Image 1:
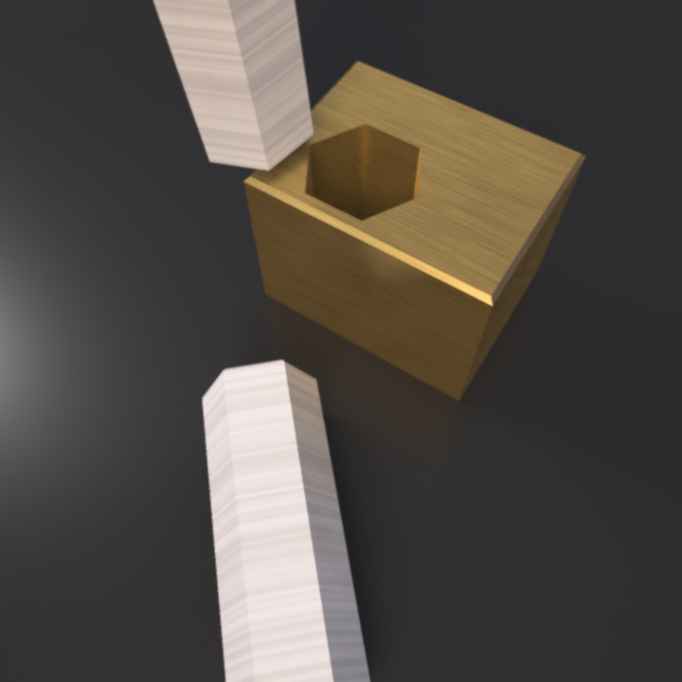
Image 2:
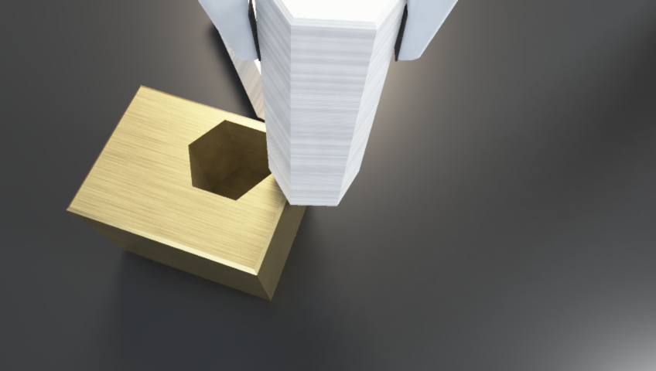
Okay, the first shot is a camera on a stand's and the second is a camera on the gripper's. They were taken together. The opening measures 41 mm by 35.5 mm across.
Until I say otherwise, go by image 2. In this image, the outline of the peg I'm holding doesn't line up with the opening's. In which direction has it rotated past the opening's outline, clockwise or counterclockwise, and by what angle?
Counterclockwise, 18°.
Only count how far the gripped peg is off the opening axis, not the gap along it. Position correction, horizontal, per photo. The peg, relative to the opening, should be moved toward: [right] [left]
Left
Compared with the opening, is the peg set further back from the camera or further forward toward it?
Further forward
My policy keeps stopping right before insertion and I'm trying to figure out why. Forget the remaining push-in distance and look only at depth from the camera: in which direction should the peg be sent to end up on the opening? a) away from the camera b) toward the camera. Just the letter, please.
a
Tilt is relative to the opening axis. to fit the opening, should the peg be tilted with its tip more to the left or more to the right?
right
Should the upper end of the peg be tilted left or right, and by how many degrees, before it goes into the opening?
Left, 3 degrees
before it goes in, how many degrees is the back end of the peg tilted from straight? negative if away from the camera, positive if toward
-2°
